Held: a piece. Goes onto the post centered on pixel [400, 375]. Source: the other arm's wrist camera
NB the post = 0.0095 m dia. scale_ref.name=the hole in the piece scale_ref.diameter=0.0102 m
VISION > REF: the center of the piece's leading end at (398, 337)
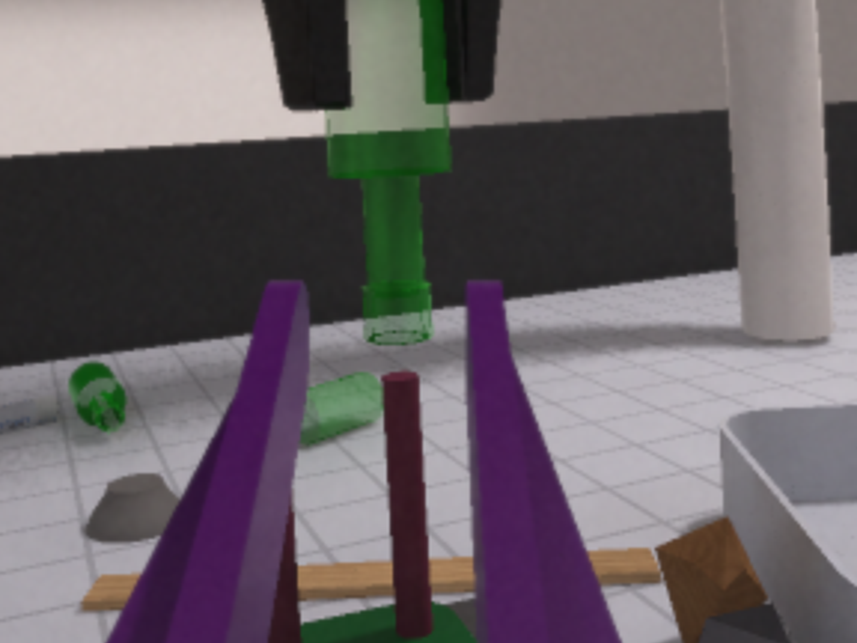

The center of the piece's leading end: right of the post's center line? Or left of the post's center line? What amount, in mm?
right, 0.3 mm
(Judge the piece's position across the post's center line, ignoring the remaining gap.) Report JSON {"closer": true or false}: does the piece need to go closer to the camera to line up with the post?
{"closer": false}
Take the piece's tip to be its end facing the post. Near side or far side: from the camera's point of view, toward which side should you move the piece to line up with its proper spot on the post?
Far side
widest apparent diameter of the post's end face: 37 px
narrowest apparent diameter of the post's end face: 9 px
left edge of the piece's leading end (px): (365, 339)
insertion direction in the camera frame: [0.06, 1.00, 0.02]
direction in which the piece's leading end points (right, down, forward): [0.05, 1.00, 0.03]
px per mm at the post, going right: 4.0
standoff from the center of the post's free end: 20.6 mm
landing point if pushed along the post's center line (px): (404, 437)
